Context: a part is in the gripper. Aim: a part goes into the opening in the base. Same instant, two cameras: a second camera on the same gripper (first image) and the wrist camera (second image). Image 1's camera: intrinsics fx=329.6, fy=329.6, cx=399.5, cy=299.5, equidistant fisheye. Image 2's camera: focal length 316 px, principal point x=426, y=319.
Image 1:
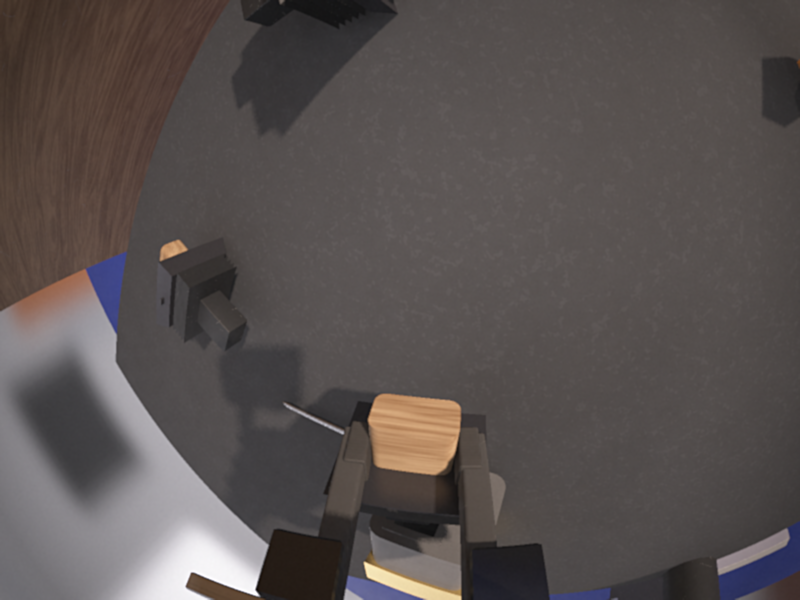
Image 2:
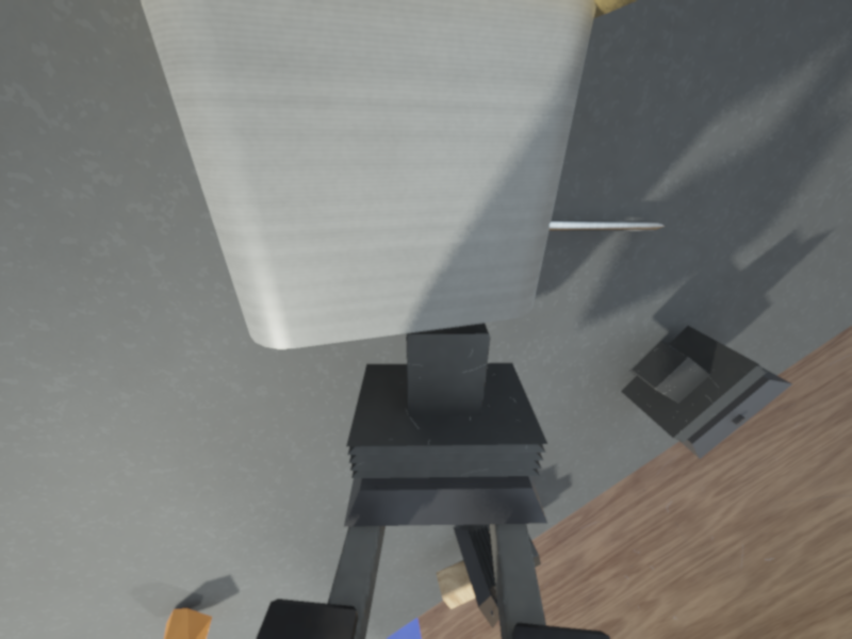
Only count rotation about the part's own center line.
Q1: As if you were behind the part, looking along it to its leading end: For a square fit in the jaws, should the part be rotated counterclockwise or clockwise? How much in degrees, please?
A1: counterclockwise, 5 deg

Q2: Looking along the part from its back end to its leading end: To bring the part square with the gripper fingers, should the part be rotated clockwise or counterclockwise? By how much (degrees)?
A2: counterclockwise, 5 deg
